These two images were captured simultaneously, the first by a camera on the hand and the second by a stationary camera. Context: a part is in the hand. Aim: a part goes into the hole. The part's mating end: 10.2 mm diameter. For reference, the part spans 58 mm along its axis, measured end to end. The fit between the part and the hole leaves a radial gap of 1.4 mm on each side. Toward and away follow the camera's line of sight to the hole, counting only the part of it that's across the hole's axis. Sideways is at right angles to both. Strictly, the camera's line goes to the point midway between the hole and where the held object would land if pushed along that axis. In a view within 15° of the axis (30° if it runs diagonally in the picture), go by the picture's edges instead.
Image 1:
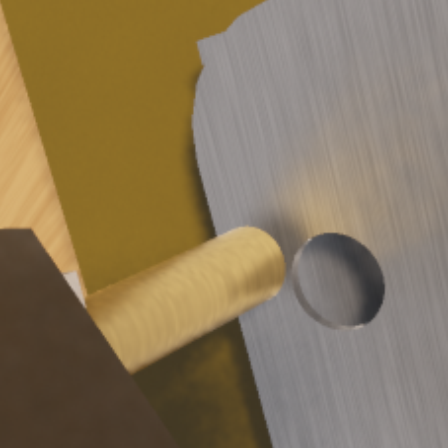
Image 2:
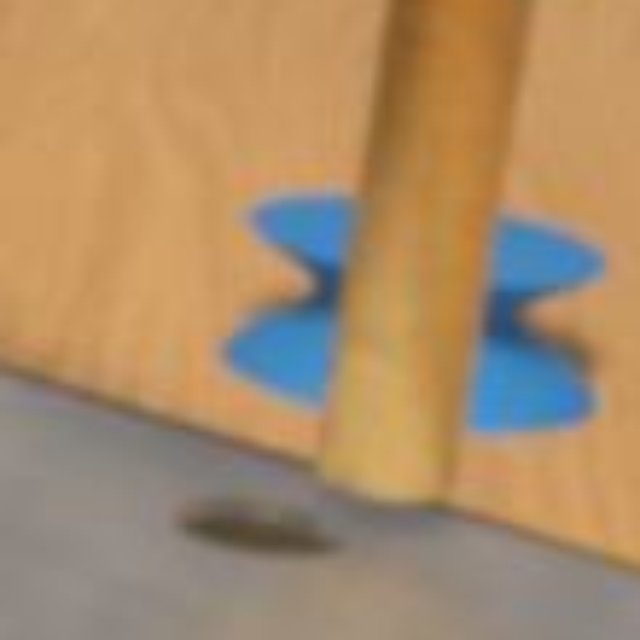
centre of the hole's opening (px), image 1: [336, 282]
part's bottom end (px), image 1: [250, 265]
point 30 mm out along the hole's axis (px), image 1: [196, 368]
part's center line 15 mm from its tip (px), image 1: [182, 298]
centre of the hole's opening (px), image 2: [258, 526]
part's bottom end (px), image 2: [384, 476]
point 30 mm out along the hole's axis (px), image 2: [308, 144]
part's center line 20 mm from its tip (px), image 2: [424, 227]
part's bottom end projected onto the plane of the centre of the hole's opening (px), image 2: [378, 521]
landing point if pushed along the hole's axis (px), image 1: [266, 256]

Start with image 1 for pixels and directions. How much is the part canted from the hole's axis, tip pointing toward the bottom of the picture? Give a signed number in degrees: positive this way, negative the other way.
1

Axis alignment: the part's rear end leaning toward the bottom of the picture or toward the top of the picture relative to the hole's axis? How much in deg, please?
1° up

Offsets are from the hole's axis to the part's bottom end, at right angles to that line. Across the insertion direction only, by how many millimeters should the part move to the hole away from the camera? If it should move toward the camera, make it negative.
-7 mm

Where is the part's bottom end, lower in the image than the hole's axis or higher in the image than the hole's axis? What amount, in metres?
0.007 m higher

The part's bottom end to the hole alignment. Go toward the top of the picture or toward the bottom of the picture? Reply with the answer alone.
down

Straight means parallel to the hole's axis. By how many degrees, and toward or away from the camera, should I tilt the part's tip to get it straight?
2 degrees, toward the camera.

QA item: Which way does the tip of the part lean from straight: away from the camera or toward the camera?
The tip leans 2° away from the camera.
